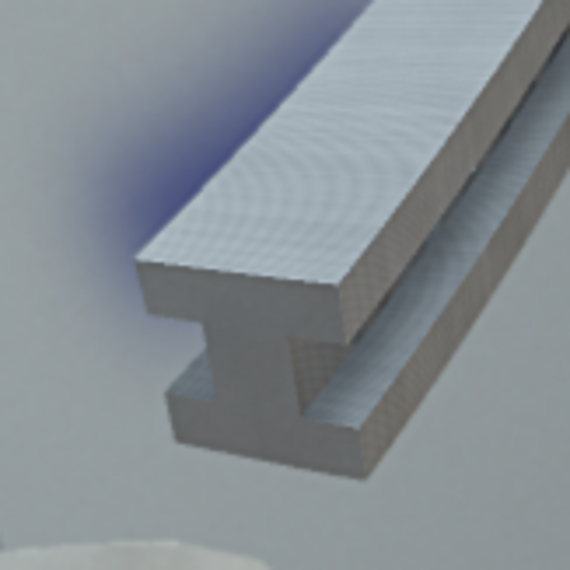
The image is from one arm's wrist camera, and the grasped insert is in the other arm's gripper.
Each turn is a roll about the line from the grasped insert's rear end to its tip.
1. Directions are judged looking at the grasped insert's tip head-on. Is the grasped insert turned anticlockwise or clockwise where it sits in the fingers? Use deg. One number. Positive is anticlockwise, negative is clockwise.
16
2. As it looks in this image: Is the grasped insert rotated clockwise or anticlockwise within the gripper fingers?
anticlockwise
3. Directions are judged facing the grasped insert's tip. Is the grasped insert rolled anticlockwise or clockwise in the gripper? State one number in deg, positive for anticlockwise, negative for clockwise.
16
